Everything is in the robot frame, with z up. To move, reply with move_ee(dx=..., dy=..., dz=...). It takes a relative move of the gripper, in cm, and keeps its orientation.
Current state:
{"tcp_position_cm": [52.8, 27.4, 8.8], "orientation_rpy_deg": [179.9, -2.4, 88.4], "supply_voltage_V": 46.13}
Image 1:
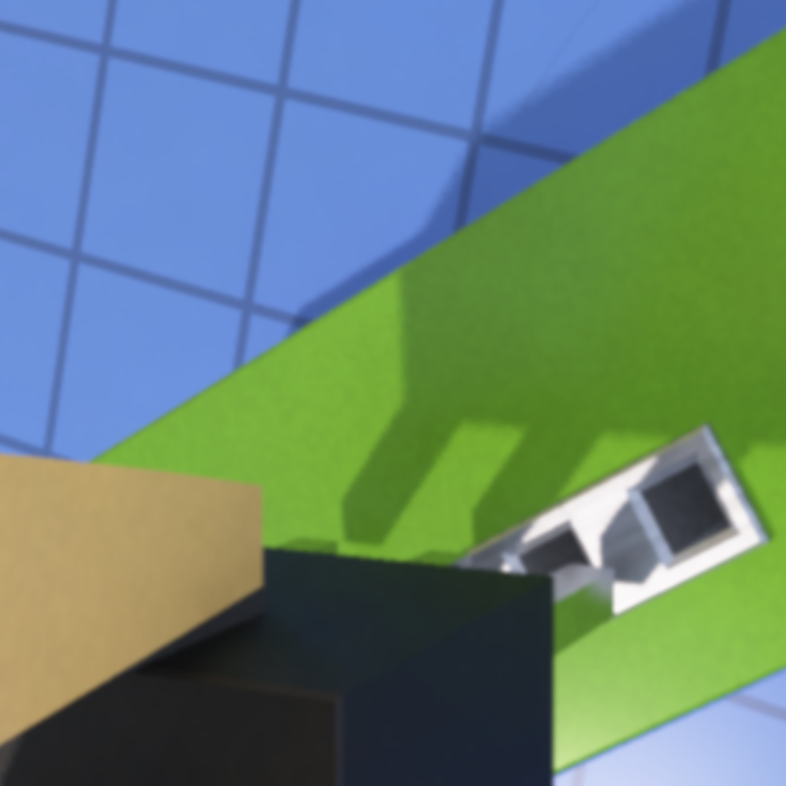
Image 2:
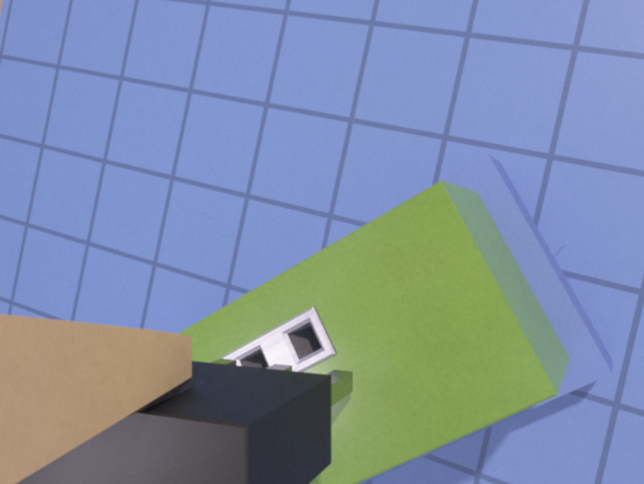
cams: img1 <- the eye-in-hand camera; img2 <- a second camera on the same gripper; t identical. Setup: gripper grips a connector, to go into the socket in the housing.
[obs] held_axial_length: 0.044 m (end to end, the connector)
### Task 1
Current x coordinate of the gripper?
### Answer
52.8 cm
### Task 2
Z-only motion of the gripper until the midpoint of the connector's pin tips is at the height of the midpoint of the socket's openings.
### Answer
move_ee(dx=0.0, dy=0.0, dz=-0.2)
